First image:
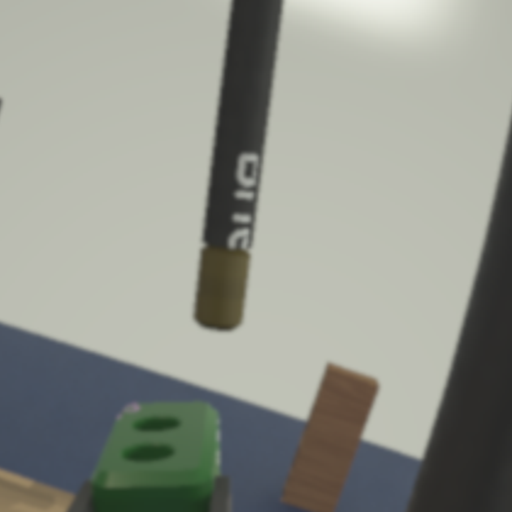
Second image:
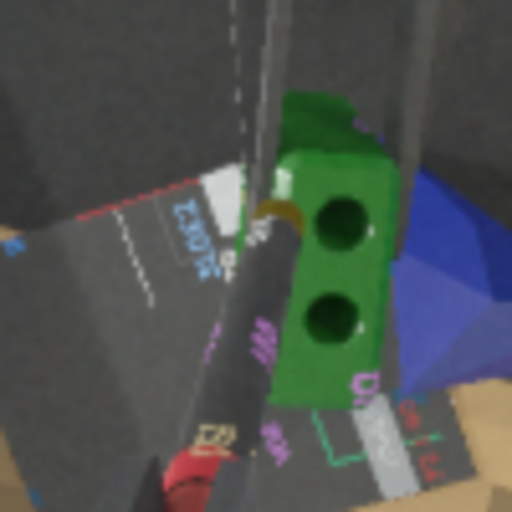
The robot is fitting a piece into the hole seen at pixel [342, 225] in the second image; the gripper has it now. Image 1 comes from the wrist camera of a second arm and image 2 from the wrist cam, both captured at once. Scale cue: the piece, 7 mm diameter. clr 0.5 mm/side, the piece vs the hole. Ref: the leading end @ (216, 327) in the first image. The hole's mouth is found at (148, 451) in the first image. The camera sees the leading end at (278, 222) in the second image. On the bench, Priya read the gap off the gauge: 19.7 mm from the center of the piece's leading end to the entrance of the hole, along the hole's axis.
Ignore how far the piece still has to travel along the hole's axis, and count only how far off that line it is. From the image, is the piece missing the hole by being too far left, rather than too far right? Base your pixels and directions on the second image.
Yes

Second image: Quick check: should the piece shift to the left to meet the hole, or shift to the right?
It should shift to the right.

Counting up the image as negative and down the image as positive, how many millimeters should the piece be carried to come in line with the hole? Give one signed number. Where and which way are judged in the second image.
+5 mm

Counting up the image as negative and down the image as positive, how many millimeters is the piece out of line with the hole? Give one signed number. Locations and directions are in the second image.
-5 mm

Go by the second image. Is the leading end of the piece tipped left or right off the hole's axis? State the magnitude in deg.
9 degrees right

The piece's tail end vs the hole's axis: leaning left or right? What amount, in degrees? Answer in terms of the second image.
9 degrees left

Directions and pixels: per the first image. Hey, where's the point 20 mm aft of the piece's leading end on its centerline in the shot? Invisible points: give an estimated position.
(233, 185)

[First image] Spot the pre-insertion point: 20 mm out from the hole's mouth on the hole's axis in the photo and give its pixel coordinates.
(140, 322)

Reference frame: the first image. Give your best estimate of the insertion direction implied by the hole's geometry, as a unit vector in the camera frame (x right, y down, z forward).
[0.03, 0.94, 0.34]

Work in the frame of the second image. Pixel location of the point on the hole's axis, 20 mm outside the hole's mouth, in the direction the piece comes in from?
(360, 260)

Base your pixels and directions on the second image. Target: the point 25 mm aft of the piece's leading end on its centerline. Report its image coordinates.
(265, 269)

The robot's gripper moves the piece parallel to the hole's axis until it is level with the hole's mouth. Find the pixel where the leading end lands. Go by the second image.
(266, 189)

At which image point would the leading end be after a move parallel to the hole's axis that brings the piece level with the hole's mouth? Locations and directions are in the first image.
(221, 459)

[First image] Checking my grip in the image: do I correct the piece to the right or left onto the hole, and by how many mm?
Left, 11 mm

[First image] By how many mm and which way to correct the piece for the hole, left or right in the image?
11 mm left
